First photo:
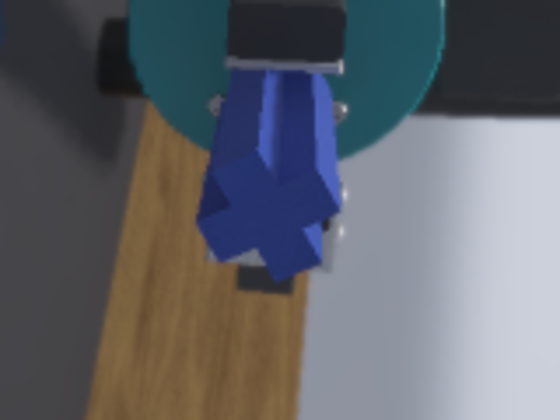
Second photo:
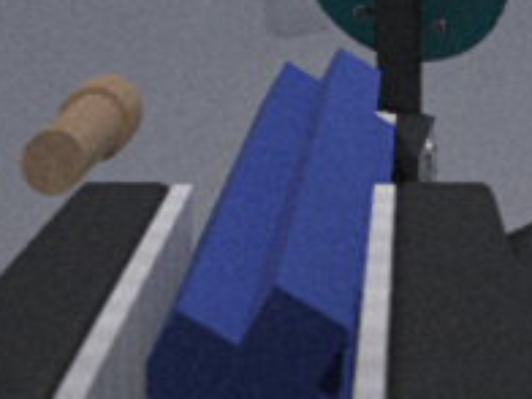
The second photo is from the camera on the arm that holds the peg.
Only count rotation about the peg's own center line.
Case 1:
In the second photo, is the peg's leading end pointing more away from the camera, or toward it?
away

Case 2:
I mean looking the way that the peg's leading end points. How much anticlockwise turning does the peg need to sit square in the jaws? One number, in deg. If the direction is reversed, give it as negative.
30.8

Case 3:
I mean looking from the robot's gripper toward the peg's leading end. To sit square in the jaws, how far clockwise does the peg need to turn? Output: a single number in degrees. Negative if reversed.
-30.8

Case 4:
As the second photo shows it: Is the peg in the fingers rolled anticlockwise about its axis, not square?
no
